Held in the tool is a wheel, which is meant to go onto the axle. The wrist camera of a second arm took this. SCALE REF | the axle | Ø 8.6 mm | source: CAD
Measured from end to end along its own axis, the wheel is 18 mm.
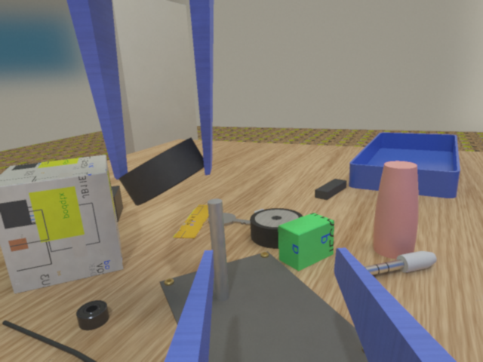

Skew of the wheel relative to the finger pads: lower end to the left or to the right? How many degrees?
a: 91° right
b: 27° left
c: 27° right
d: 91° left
c
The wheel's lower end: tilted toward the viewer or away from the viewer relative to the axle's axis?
toward
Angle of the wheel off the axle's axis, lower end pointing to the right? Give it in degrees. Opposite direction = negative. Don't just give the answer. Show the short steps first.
Lower end at (172, 184)
10 mm back along its center line: (163, 169)
If it were straight, that would be at (170, 167)
The difference has a component of 7.8 px to the left
At about 1.82 px/mm, that's 7.8 / 1.82 = 4.3 mm
Its top leans asin(4.3 / 10) = 25° that way, so its lower end points to the right
So: 25
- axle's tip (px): (214, 201)
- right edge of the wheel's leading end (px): (207, 164)
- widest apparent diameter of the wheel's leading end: 82 px
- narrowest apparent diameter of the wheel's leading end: 5 px
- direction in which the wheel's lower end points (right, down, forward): [0.49, 0.86, 0.15]
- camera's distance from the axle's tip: 20.2 cm
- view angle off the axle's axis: 70°
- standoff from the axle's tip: 11.6 mm
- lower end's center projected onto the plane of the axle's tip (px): (174, 204)
